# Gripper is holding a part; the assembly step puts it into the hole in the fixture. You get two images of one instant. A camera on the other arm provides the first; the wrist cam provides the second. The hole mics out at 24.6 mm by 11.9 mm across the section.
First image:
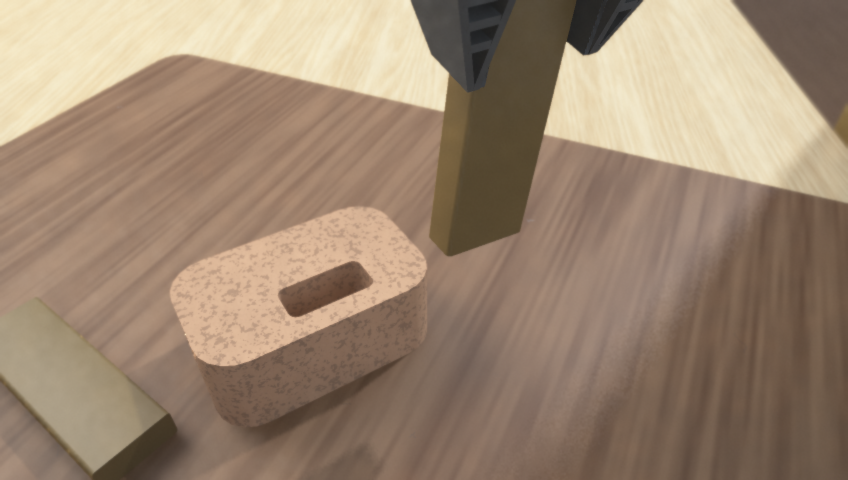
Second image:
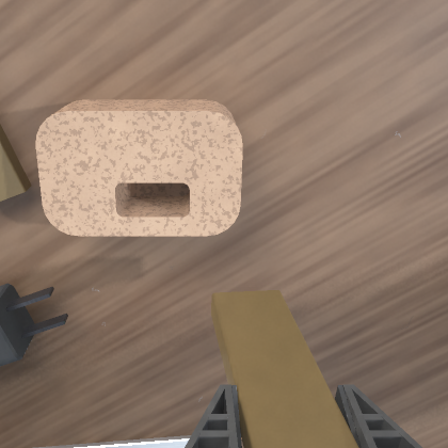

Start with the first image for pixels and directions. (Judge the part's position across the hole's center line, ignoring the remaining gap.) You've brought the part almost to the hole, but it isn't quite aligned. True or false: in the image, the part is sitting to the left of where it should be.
False
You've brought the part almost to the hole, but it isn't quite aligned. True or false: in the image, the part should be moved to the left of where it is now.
True
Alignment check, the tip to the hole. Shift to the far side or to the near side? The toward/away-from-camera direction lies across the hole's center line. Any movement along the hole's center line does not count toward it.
far side
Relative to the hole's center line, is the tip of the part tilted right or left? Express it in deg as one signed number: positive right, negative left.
-6
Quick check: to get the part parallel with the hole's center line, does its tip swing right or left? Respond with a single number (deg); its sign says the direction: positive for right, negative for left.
6
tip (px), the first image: [475, 233]
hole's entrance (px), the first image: [325, 287]
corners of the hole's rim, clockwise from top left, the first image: [274, 291], [356, 258], [376, 283], [291, 320]
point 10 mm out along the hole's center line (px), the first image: [321, 260]
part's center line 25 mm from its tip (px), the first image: [492, 141]
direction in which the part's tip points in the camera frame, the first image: [-0.09, 0.77, 0.64]
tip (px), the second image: [245, 303]
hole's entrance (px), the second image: [152, 200]
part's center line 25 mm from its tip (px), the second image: [263, 350]
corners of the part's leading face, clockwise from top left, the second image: [211, 292], [280, 289], [278, 314], [211, 317]
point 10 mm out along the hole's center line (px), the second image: [150, 209]
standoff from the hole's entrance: 0.0243 m
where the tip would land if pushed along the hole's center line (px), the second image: [239, 270]
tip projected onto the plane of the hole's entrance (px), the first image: [470, 304]
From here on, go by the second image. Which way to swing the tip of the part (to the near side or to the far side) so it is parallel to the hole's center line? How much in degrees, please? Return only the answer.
2 degrees to the far side
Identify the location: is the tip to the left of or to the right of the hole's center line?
right
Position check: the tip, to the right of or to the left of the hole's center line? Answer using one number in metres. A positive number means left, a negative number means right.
-0.0289
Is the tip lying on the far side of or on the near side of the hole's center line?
far side
